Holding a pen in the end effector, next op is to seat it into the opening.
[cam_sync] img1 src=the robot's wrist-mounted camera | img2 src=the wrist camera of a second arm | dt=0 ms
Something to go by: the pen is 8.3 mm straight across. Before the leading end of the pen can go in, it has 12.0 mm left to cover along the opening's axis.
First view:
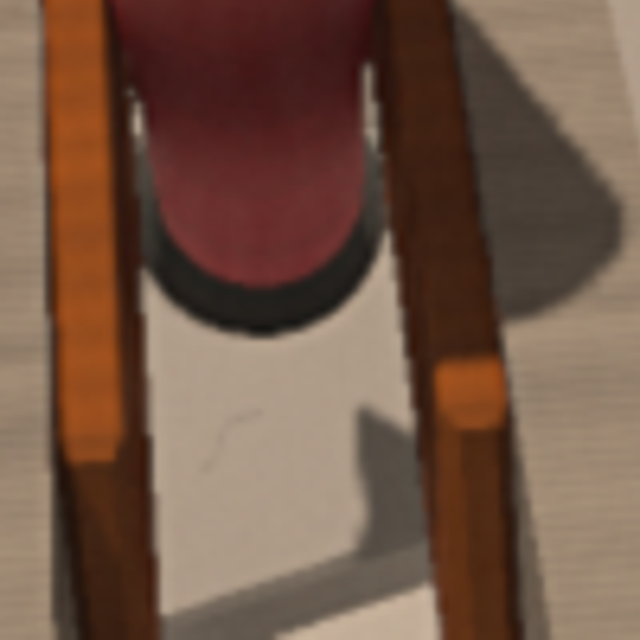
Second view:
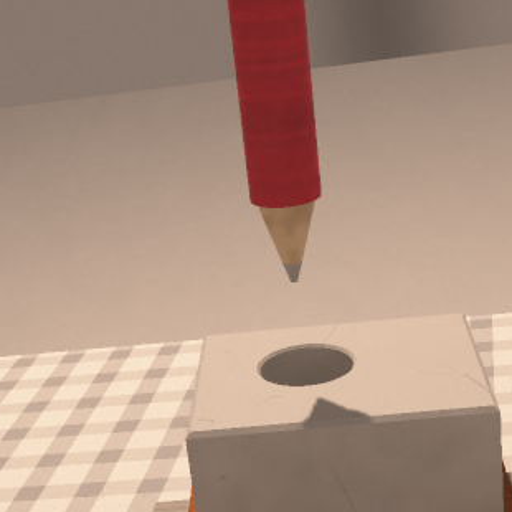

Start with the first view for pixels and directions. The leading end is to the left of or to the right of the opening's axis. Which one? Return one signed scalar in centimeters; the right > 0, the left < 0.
0.0
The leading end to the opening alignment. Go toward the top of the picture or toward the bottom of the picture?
Up
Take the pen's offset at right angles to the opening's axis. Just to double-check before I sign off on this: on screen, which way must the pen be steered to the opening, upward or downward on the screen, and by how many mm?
Upward, 2 mm
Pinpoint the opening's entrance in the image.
(258, 203)
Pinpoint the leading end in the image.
(263, 216)
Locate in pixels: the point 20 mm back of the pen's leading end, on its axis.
(256, 140)
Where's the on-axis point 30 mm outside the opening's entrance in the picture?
(247, 89)
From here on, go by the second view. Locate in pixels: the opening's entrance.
(306, 364)
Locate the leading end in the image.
(294, 281)
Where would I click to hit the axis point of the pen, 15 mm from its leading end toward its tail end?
(281, 158)
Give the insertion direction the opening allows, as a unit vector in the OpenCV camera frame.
[0.09, 0.92, 0.38]
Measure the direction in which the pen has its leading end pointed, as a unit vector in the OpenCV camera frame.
[0.09, 0.92, 0.38]
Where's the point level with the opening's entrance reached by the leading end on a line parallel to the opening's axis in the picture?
(303, 372)
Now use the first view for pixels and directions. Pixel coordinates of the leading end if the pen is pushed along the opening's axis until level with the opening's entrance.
(266, 255)
